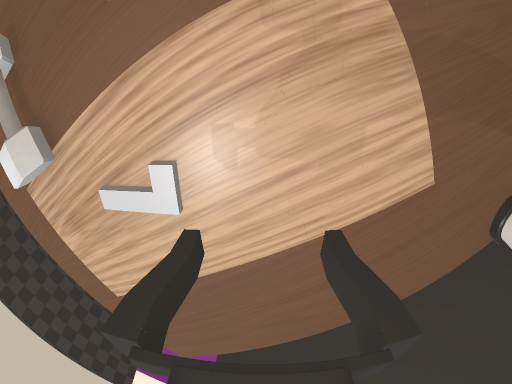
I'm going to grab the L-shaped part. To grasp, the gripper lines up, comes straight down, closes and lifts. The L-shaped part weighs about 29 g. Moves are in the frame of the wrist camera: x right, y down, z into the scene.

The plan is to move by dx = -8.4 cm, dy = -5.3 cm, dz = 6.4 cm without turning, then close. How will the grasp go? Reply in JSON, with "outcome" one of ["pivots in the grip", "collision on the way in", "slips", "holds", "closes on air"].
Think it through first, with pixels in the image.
Open fingertips: [133, 166] and [203, 164]
Their height above the table: 0.6 cm
Way in: clear.
The fingers overlap it by 0.5 cm from their tips.
Width at the pads: 2.4 cm
Once gripped, the pads press on it head-on.
Weight: about 29 g
Center of mass: [143, 194], 4.0 cm horizontally from the middle of where it's gripped
The pads can hold that.
Answer: {"outcome": "holds"}
